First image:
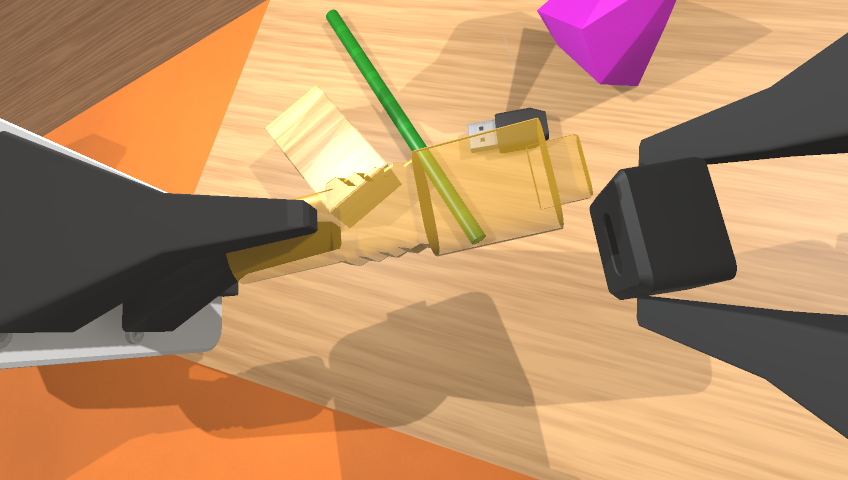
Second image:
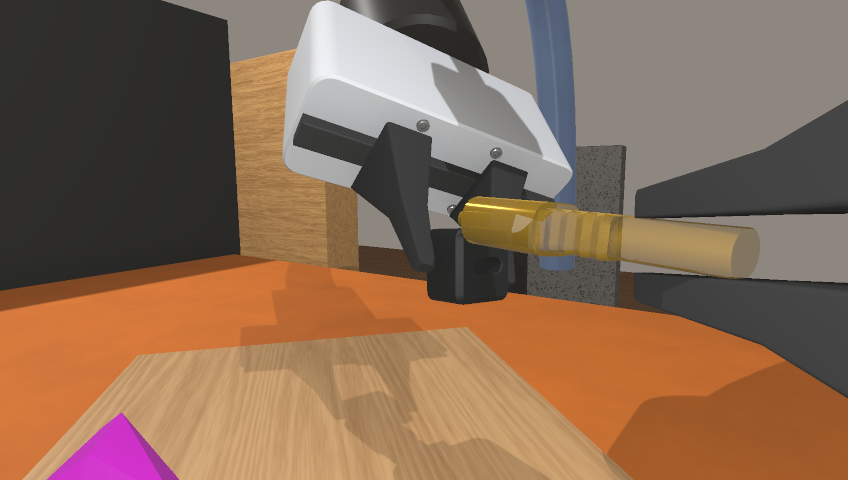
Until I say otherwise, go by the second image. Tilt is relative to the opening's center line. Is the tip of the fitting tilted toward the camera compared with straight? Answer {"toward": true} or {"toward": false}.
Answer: {"toward": true}

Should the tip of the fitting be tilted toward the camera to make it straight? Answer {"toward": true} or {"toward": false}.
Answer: {"toward": false}

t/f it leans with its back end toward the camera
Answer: false

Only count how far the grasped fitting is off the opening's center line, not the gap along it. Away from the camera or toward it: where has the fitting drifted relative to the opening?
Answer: Toward it

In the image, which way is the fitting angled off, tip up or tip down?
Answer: Tip up

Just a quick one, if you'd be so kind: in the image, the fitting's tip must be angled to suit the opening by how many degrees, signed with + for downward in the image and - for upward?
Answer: +7°

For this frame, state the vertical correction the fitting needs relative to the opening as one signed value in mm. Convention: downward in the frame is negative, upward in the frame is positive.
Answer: -14.4 mm

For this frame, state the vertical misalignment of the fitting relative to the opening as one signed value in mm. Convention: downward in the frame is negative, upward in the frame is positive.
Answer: +14.4 mm
